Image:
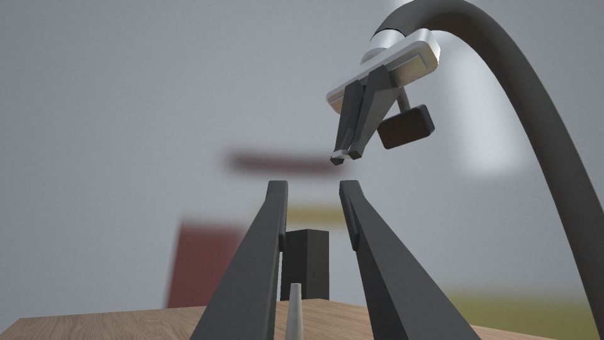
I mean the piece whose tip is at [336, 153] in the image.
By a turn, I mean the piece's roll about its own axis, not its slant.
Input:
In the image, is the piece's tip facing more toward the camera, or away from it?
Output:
toward
